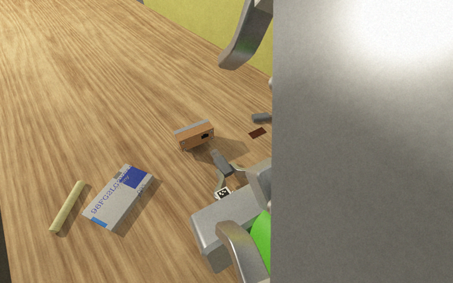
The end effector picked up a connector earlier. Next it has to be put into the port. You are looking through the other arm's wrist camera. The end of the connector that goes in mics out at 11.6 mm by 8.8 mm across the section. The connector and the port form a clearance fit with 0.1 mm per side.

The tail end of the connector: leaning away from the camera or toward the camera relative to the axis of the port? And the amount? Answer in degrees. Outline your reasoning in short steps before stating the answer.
If it were straight, the connector would be seen about 58° from end-on
It's seen about 59° from end-on
Its tail end leans 59 - 58 = 1° away from the camera, so its tip points toward the camera
Answer: 1° away
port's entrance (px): (204, 136)
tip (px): (213, 151)
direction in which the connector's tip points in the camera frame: [-0.51, -0.69, 0.51]
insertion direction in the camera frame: [-0.49, -0.70, 0.52]
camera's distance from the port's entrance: 29.8 cm
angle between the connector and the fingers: 26°
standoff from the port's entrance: 30.0 mm
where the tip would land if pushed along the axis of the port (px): (205, 138)
